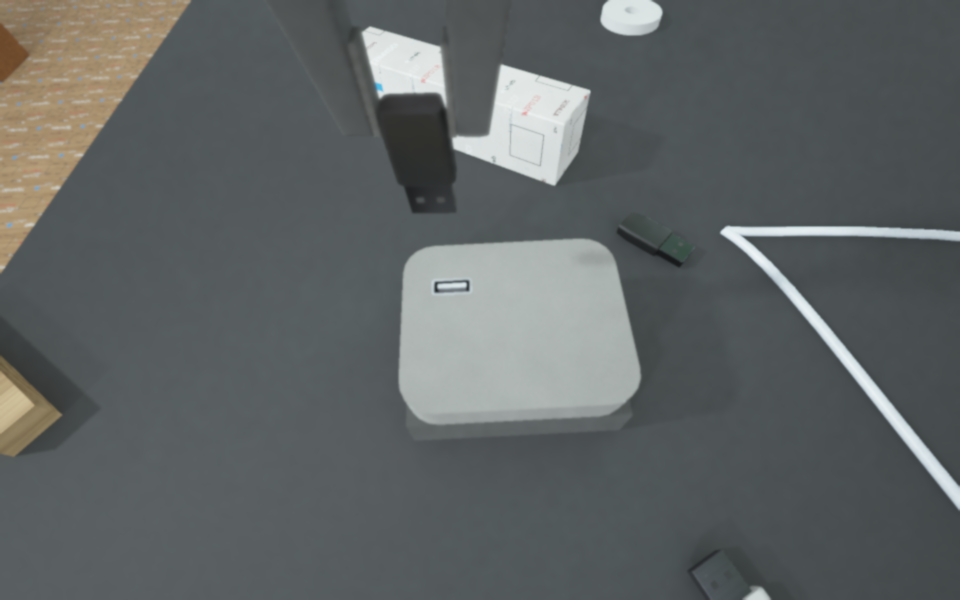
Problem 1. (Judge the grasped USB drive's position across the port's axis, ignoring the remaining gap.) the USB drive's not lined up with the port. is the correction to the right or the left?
to the right

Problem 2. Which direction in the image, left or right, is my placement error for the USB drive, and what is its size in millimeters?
Left, 1 mm

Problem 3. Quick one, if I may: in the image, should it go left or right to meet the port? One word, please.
right

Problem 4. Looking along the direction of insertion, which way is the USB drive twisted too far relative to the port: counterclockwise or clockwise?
clockwise

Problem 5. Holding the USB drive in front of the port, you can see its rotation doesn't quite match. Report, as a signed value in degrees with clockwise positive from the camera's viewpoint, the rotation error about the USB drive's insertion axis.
+5 degrees

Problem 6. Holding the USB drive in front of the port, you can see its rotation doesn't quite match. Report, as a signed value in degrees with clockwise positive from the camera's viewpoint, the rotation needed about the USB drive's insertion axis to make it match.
-5 degrees

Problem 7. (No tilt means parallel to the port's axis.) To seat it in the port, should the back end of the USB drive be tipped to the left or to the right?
right

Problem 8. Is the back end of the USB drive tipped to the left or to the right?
left

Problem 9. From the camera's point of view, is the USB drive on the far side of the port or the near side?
The far side
